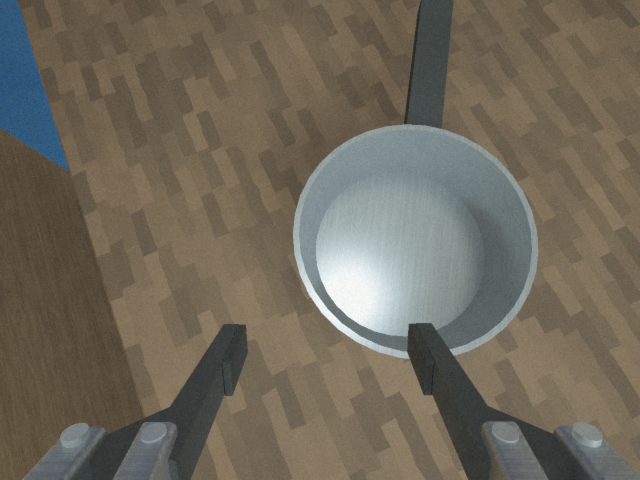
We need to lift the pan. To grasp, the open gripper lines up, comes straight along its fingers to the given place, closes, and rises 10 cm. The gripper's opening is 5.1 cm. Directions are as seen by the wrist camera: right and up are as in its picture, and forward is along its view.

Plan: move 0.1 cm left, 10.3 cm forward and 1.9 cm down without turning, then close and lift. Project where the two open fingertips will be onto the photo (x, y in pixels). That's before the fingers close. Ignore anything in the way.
(280, 323) and (365, 322)

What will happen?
A finger hits the pan on the way in.
